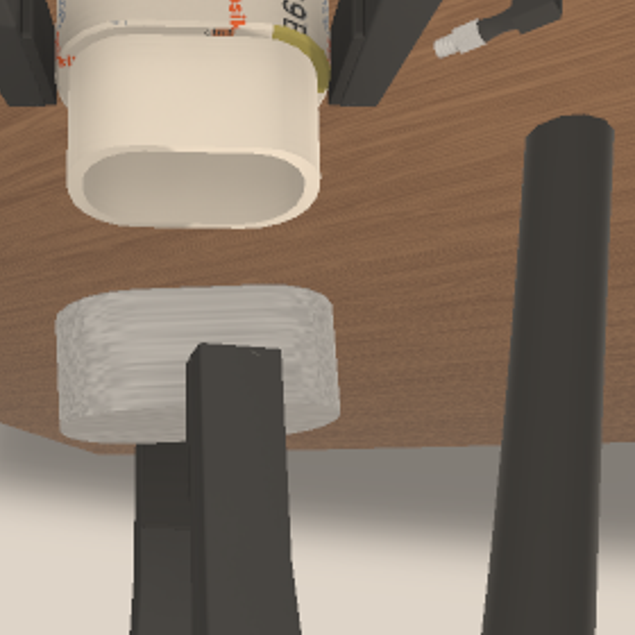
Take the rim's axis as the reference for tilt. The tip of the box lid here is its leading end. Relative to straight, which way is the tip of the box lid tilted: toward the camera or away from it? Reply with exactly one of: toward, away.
toward
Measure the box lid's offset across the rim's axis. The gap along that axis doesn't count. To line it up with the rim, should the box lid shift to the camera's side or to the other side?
the camera's side
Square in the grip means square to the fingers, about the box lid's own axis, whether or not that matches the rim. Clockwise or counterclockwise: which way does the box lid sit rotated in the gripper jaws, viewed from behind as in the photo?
Counterclockwise
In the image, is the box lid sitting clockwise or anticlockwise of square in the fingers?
anticlockwise
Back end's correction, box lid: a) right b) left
b
